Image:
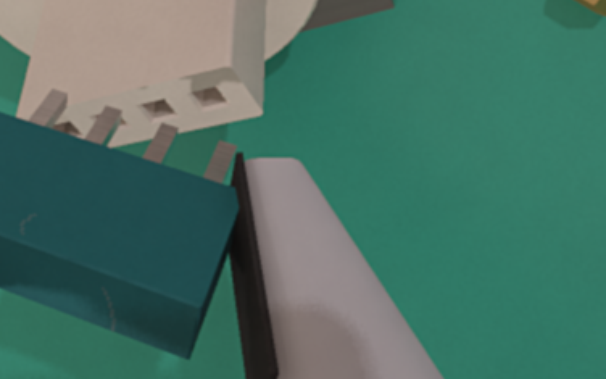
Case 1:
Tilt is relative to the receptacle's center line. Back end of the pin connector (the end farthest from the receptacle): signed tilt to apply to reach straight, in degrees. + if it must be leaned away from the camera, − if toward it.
16°

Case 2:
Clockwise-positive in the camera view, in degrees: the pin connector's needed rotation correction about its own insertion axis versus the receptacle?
-32°

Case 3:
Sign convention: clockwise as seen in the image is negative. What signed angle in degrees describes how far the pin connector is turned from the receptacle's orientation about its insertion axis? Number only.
-32

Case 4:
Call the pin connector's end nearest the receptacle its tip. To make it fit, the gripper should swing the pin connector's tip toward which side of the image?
Left

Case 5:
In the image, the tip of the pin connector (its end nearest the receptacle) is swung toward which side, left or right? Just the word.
right

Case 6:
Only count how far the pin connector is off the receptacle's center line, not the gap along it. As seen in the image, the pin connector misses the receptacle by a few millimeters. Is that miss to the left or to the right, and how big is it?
To the right, 1 mm

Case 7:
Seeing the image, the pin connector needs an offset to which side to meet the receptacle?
The left

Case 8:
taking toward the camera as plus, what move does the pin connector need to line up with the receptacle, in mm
-7 mm
